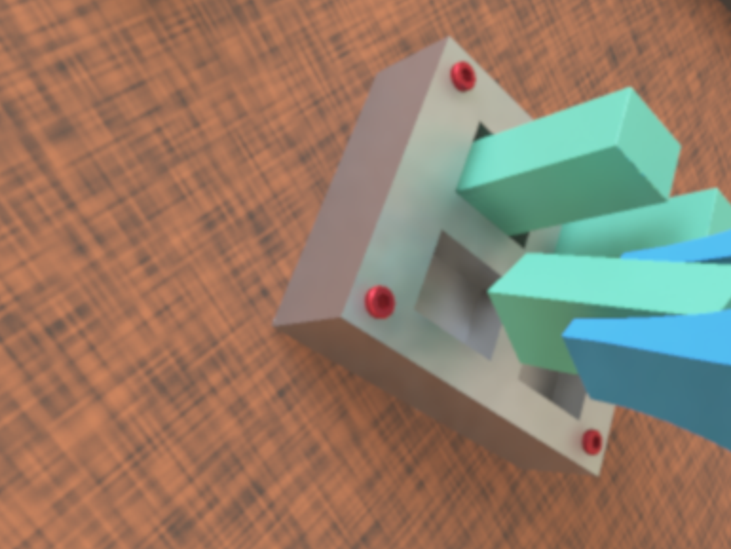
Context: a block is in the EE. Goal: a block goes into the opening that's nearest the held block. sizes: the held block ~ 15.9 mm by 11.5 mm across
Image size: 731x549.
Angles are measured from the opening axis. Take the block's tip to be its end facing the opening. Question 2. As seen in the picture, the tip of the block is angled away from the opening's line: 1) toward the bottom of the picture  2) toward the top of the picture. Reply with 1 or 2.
2
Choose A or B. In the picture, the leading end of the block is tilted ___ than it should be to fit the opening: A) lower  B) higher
B
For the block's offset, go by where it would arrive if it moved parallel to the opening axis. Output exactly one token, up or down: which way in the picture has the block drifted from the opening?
down
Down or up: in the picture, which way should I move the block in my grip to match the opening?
up
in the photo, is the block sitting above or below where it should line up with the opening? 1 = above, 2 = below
2
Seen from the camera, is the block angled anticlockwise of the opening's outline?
No
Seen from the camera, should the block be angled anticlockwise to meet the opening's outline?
Yes
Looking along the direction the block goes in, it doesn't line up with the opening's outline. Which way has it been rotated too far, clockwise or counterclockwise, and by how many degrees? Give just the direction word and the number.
clockwise 25
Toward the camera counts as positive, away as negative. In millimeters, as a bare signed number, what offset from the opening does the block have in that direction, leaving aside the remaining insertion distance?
-4.7
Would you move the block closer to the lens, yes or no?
Yes
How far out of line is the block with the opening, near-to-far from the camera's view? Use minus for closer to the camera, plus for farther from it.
+4.7 mm
